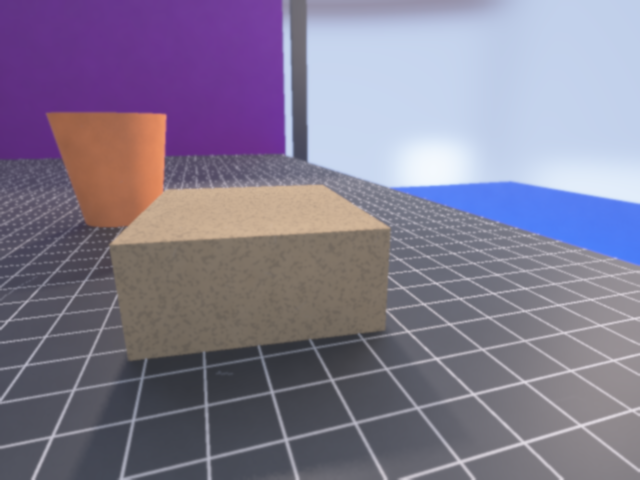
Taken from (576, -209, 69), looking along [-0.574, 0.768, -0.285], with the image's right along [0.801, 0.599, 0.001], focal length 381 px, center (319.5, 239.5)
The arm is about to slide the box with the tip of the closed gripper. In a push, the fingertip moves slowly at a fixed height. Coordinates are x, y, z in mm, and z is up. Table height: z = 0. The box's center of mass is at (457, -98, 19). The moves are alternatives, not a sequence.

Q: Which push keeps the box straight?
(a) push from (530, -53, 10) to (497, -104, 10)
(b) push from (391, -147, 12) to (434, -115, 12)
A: (b)

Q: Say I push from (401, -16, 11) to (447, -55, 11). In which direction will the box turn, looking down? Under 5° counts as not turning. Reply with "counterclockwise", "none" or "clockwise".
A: clockwise

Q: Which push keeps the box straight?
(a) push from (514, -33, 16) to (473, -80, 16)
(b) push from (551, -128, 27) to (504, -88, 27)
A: (a)

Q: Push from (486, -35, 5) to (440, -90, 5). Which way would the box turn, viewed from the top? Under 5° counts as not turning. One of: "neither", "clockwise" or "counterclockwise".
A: counterclockwise
